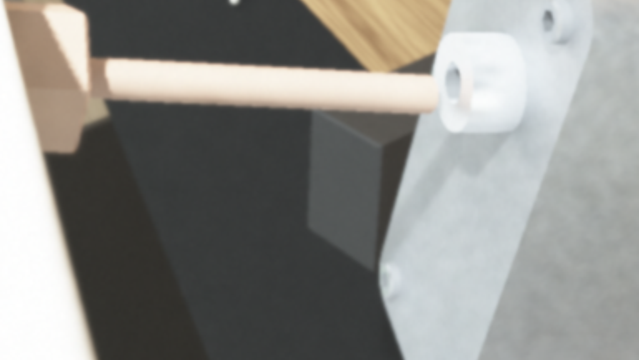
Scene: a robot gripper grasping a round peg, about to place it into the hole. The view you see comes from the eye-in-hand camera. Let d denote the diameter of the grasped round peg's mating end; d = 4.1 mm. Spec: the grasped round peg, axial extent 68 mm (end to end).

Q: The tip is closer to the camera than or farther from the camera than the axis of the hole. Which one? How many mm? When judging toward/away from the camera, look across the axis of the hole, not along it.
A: 3 mm farther
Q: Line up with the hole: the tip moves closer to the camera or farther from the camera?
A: Closer
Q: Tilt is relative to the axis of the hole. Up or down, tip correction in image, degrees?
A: Up 2.3°
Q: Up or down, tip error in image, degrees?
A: Down 2.3°
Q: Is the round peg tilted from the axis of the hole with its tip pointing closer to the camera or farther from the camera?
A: Farther
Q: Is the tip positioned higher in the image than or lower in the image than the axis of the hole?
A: Lower
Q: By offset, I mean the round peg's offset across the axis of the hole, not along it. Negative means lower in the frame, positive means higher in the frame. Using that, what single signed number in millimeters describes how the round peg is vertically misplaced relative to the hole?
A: -1 mm
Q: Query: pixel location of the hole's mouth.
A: x=453, y=82
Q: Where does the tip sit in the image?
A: x=428, y=94
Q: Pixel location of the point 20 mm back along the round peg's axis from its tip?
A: x=248, y=85
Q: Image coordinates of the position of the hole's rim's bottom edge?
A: x=453, y=103
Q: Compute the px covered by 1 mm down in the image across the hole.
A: 9.7
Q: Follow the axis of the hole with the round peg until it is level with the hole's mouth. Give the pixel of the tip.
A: x=442, y=95
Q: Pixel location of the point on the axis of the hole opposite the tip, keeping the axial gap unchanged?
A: x=439, y=82
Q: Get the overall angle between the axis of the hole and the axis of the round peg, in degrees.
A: 8.5
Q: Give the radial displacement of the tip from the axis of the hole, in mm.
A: 3
